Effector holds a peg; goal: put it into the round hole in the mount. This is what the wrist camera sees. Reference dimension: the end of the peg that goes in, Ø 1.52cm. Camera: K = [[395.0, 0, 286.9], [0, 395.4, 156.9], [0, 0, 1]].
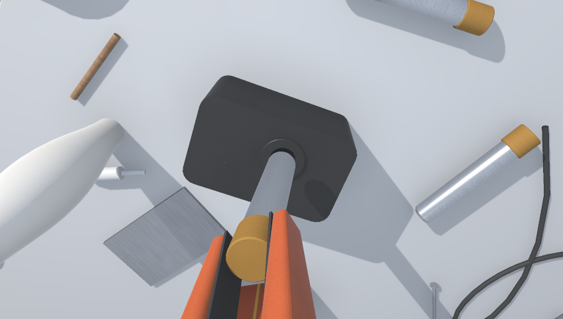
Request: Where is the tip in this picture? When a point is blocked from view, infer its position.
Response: (281, 163)
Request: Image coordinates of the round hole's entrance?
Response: (282, 160)
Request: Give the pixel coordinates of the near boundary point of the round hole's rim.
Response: (283, 147)
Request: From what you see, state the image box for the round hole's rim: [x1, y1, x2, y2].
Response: [269, 147, 295, 172]
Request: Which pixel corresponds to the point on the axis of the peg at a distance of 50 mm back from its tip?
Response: (269, 203)
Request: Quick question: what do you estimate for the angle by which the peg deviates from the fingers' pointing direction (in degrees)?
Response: 11.4°
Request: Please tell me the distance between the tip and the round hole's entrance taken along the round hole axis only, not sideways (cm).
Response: 1.53 cm
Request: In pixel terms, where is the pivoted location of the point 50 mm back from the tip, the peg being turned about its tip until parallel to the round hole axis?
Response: (276, 214)
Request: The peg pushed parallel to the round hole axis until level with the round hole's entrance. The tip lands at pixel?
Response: (283, 151)
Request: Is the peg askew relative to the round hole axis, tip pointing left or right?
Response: right
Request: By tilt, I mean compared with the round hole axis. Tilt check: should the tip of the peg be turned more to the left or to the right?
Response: left
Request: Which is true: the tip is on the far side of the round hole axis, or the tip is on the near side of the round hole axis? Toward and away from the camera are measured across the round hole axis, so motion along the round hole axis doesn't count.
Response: near side
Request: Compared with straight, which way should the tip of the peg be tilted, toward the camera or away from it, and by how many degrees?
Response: Toward the camera, 5.8°
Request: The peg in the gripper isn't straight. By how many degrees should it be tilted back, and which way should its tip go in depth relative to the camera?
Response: 5.8°, tip toward the camera
